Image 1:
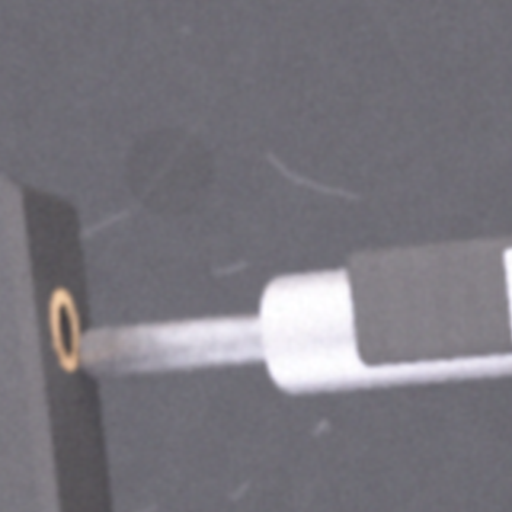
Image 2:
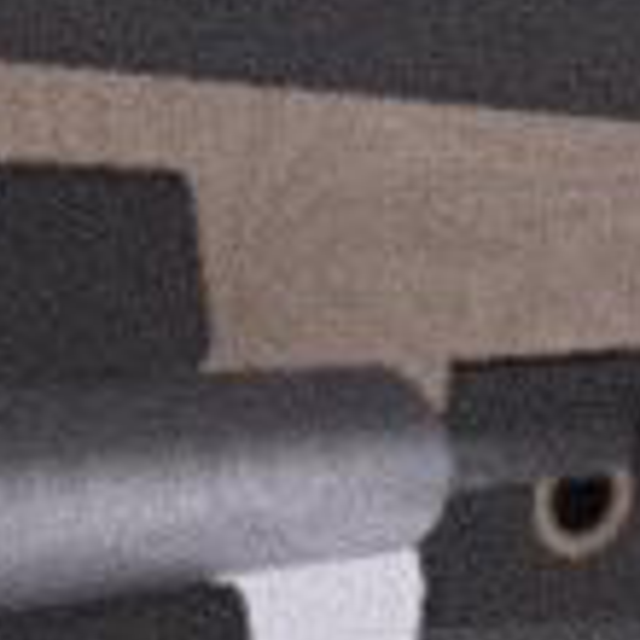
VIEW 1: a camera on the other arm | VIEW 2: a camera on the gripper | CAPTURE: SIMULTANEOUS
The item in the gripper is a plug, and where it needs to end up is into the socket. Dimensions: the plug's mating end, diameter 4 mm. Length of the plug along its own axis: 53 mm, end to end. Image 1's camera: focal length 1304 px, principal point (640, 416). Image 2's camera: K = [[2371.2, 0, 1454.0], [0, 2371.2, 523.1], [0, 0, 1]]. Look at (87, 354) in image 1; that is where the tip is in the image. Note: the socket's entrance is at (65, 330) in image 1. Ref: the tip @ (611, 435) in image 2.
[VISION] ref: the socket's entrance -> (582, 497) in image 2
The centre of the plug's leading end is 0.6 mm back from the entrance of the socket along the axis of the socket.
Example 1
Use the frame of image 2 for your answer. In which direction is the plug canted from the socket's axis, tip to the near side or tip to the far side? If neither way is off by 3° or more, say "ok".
Far side

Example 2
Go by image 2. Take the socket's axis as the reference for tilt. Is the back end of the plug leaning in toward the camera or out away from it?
toward

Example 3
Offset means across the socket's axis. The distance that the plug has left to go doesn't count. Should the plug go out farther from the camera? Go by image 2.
Yes

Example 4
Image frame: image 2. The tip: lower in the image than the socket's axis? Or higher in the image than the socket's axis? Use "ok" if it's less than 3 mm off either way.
Higher

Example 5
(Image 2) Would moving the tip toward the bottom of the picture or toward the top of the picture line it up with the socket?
Down

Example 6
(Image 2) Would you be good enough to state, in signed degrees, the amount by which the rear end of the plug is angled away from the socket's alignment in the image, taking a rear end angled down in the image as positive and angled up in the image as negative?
+16°

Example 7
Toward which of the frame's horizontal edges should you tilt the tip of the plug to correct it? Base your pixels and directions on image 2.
Toward the bottom edge
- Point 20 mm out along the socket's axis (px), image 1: (315, 308)
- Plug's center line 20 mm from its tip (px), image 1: (311, 333)
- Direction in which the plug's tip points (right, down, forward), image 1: [-0.98, 0.08, 0.16]
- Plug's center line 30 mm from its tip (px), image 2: (168, 478)
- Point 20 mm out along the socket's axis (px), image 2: (308, 411)
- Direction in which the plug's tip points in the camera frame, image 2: [0.32, -0.10, 0.94]
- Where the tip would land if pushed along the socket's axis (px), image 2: (618, 438)
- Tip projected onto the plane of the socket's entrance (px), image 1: (80, 355)

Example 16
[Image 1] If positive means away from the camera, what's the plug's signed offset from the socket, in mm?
+3.3 mm

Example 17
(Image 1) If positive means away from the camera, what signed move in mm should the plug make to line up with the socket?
-3.3 mm
